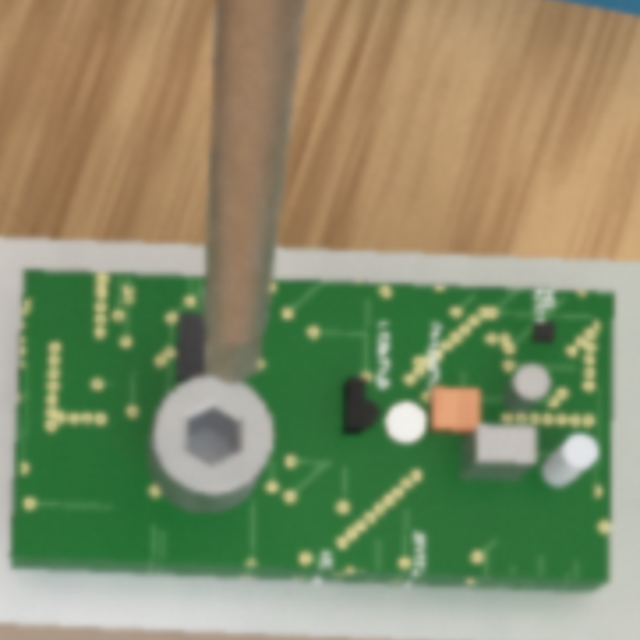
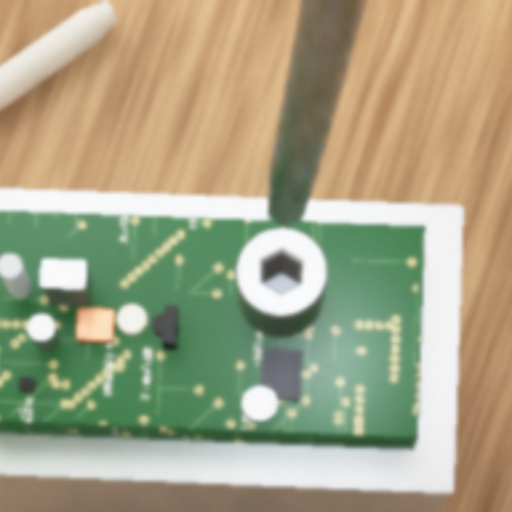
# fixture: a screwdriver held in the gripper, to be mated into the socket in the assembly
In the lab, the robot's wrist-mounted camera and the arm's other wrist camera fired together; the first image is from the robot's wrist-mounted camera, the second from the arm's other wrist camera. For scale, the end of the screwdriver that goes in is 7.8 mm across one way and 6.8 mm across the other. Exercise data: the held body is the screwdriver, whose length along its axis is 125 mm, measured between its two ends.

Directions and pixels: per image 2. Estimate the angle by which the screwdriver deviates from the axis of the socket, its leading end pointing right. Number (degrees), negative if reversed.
-5

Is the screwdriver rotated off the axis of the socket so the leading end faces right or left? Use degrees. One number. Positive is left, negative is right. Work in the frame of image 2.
+5

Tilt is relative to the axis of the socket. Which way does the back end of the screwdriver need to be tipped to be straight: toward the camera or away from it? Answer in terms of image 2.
The back end needs to be tipped away from the camera.

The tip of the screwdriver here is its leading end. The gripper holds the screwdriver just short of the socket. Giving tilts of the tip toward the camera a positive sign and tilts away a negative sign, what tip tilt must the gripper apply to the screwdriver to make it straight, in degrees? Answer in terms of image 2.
+7°

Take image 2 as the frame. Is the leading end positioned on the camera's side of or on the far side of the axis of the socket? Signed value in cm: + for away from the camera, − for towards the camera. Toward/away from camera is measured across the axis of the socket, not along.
-0.08

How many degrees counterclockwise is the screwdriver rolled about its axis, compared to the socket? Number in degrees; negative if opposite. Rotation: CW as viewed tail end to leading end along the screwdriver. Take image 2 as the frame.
+1

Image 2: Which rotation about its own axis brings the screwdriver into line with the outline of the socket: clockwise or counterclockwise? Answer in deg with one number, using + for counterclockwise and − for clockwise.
-1
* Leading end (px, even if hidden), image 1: (232, 360)
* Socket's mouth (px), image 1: (213, 432)
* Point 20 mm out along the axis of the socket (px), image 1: (230, 377)
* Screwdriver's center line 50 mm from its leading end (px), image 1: (254, 70)
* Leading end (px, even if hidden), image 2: (285, 206)
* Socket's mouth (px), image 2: (281, 271)
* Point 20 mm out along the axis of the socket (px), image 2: (283, 213)
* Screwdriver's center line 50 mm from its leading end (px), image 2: (327, 28)
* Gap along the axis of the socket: 2.37 cm
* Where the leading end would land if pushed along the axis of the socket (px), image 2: (283, 274)
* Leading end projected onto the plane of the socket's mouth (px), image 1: (210, 427)
